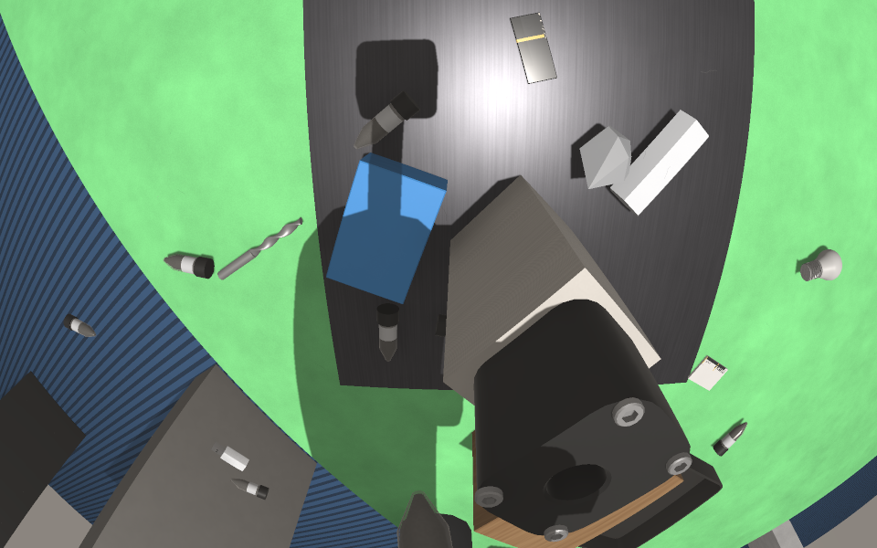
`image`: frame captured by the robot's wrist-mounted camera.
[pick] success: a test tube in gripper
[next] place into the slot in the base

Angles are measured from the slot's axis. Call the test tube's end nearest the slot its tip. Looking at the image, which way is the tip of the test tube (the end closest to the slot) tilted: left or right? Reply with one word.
left
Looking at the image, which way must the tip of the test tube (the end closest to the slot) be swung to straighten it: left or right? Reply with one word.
right
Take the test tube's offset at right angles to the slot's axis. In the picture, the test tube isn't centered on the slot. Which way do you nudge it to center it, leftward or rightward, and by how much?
Rightward, 38 mm
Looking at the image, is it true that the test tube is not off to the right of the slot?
Yes
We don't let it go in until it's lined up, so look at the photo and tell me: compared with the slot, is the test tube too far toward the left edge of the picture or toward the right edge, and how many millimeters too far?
Toward the left edge, 38 mm
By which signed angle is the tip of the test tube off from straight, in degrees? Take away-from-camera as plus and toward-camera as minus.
-3°
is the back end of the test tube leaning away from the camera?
yes
